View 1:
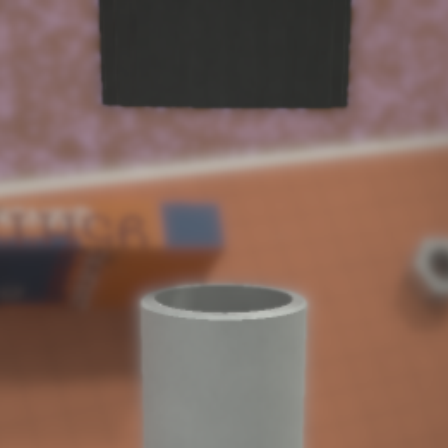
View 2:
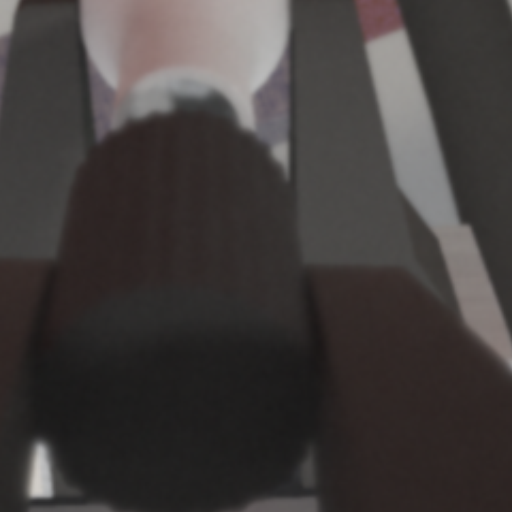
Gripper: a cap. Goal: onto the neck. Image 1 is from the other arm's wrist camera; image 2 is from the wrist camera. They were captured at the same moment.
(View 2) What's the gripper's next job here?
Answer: It's lined up and straight, so slide it straight on.
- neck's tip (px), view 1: (223, 297)
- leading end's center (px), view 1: (225, 106)
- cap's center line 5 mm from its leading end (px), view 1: (225, 26)
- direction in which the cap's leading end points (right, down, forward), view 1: [-0.01, 0.95, 0.31]
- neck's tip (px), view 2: (182, 133)
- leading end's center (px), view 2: (181, 210)
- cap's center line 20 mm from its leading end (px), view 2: (176, 381)
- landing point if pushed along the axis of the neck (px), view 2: (183, 133)
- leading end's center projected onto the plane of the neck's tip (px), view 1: (224, 297)
